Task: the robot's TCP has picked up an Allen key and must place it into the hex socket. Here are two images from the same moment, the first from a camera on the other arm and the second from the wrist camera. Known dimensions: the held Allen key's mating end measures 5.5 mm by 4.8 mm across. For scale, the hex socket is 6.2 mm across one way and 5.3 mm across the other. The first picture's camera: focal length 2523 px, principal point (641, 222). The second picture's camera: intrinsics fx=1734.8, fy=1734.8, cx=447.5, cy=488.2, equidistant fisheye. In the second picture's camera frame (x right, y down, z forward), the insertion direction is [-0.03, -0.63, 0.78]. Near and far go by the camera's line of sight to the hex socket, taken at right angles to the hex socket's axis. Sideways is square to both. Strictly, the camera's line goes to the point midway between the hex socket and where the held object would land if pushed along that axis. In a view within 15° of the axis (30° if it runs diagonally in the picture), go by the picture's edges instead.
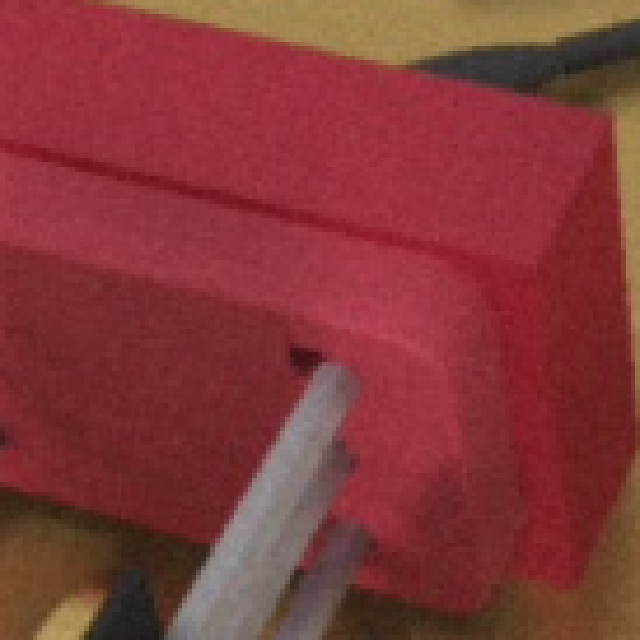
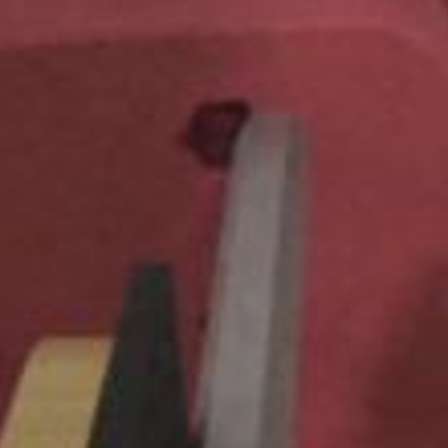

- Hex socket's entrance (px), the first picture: (310, 366)
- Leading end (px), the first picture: (339, 375)
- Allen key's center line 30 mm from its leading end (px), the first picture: (213, 599)
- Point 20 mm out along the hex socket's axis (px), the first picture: (226, 511)
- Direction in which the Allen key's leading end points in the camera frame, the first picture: [0.34, -0.71, 0.62]
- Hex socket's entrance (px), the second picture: (224, 139)
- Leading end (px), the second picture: (274, 138)
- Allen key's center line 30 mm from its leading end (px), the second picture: (246, 384)
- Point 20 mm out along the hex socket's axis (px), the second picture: (199, 289)
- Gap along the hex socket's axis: 0 mm
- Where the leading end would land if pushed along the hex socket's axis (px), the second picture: (274, 137)
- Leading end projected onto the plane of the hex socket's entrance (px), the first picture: (340, 374)
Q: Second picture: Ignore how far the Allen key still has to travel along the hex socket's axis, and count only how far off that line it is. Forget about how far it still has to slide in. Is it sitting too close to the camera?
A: Yes
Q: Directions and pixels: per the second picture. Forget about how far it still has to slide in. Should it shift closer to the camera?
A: No
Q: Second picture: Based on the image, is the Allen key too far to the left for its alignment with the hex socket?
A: No
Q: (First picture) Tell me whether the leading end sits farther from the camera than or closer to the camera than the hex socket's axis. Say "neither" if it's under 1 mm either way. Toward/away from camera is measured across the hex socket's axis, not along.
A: Closer
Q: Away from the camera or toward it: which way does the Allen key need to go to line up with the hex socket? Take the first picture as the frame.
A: away
